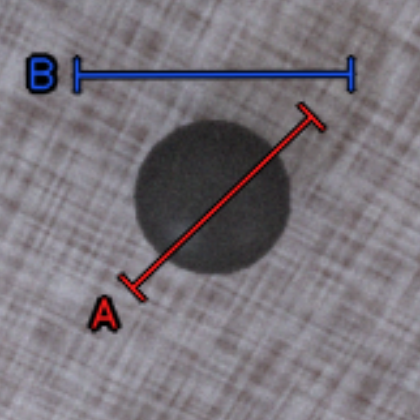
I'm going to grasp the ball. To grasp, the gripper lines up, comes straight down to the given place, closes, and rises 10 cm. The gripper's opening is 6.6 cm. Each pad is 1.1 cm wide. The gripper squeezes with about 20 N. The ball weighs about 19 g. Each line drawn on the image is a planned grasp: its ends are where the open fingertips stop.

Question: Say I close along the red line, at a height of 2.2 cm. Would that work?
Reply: Yes
